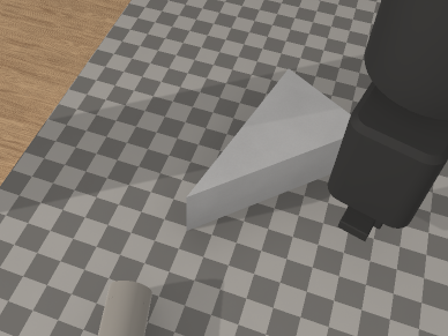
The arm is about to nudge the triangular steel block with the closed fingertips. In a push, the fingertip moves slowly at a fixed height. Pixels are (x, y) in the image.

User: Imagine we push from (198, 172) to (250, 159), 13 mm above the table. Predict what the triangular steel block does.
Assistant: It slides, and turns counterclockwise by about 10° (seen from above).
